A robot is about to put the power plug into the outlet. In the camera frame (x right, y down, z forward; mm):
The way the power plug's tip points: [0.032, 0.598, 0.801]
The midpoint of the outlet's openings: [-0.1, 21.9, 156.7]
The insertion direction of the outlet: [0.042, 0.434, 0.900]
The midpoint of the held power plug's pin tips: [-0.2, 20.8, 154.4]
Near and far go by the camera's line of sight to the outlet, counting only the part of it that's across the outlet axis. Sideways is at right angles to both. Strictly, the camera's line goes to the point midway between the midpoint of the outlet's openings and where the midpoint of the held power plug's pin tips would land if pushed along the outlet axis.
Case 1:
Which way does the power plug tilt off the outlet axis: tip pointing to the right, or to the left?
left
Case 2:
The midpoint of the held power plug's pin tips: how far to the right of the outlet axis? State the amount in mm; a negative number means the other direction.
0
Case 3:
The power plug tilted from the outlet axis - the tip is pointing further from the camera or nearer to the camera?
nearer
